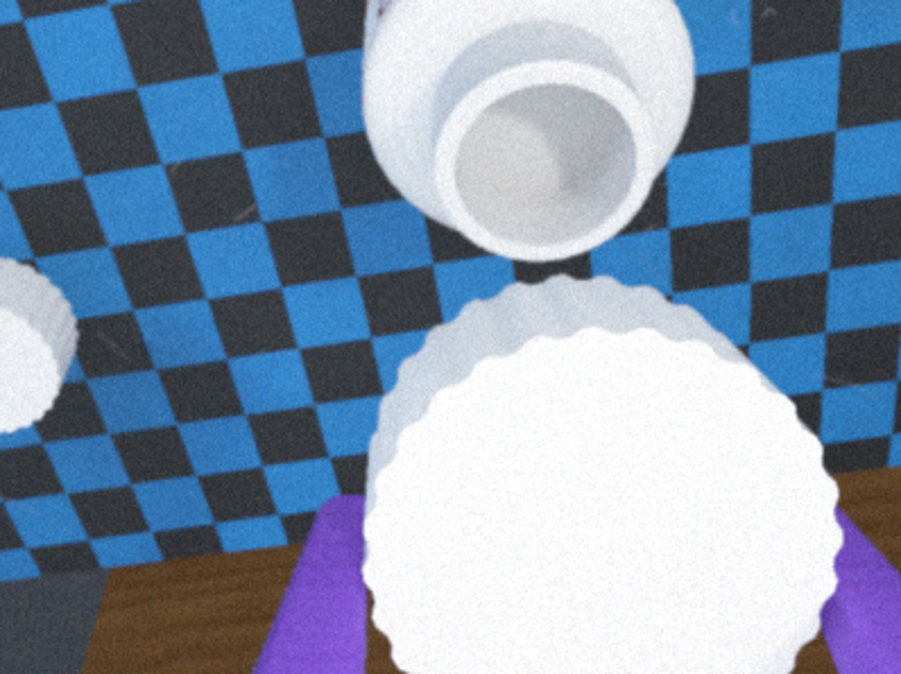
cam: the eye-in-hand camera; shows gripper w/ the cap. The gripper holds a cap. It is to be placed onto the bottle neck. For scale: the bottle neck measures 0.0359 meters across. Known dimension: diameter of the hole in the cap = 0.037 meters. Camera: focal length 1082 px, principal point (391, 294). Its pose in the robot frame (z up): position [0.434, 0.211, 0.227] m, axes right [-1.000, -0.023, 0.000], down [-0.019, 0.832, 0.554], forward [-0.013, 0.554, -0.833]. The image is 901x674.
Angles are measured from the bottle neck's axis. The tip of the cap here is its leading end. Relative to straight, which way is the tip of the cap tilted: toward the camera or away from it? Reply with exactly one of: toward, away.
away
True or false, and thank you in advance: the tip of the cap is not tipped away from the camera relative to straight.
False
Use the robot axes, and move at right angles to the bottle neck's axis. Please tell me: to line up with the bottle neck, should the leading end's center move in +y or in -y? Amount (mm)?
1 mm +y
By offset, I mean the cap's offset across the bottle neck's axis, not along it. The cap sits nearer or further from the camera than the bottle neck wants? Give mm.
Nearer, 3 mm.
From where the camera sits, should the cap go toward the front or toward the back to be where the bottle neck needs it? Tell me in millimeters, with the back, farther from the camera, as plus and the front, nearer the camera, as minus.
+3 mm
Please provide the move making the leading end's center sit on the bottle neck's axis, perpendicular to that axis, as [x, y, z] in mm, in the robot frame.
[-6.2, 1.2, 0.0]
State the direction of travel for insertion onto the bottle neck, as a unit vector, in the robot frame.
[0.00, 0.00, -1.00]
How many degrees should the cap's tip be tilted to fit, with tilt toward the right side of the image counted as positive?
4.6°
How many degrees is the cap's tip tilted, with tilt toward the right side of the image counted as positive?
-4.6°
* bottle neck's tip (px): (545, 168)
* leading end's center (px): (568, 469)
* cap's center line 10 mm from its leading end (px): (584, 511)
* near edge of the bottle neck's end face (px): (524, 71)
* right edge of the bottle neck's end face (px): (652, 143)
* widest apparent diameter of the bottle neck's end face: 217 px
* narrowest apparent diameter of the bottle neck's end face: 188 px
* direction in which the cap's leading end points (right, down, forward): [0.01, -0.25, 0.97]
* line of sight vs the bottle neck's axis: 28.1 deg
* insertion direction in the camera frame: [0.00, -0.55, 0.83]
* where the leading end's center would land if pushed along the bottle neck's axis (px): (507, 161)
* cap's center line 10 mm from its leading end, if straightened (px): (582, 539)
